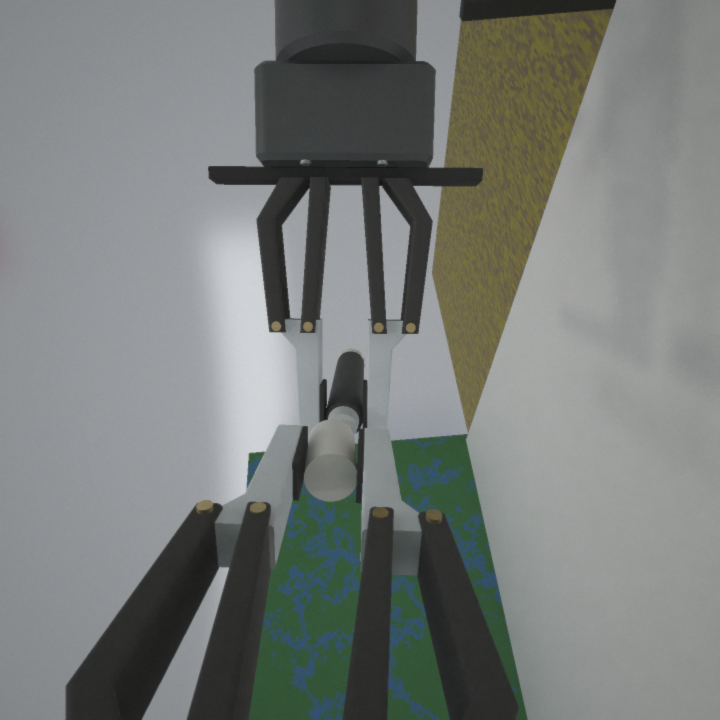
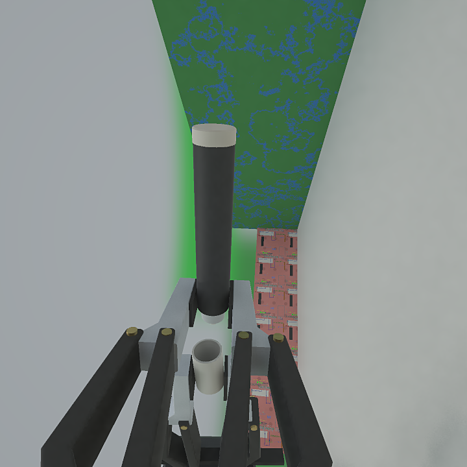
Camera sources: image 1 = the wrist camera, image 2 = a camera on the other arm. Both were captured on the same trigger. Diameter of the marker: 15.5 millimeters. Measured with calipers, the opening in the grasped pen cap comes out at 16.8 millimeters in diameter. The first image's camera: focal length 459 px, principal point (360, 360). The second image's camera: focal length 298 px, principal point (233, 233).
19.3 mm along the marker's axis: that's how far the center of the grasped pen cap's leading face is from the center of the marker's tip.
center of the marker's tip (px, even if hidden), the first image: (341, 432)
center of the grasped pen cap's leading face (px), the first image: (331, 440)
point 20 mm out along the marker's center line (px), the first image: (339, 452)
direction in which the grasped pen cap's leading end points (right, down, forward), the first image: [-0.05, -0.29, 0.96]
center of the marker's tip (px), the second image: (213, 321)
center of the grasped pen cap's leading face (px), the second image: (207, 350)
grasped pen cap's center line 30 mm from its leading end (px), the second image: (210, 381)
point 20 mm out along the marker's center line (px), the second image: (212, 344)
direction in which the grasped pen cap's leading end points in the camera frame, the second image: [-0.03, -0.88, -0.47]
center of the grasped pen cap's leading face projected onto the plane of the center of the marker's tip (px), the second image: (206, 328)
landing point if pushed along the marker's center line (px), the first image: (334, 421)
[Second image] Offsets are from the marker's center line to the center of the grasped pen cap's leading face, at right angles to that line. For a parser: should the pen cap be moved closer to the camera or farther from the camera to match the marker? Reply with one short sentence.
It should be moved farther from the camera.
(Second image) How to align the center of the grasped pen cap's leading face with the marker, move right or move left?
right
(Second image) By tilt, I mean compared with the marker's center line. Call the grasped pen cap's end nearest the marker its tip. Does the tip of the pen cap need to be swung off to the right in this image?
Yes.
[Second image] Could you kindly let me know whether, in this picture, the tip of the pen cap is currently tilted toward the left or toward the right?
The tip is tilted toward the left.
